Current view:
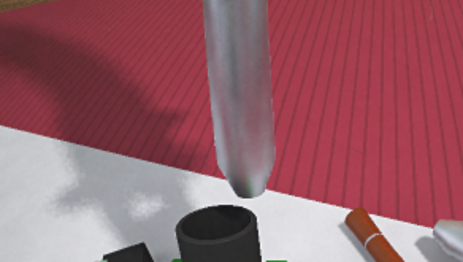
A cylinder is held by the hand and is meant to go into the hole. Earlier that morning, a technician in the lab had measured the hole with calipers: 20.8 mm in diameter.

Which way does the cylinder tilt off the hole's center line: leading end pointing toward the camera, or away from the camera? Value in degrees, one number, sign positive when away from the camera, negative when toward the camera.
1
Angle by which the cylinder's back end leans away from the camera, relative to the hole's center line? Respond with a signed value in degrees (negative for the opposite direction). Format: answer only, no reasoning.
-1
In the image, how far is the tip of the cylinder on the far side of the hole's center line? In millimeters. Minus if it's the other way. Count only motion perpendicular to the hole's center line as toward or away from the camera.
4.3
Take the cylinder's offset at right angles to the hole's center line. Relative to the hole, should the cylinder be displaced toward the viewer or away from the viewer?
Toward the viewer
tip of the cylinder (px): (250, 192)
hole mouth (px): (215, 222)
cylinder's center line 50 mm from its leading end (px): (236, 19)
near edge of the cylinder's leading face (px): (251, 198)
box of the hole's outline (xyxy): [181, 206, 250, 239]
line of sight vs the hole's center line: 64°
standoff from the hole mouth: 6.1 mm
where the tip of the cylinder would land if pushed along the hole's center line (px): (252, 210)
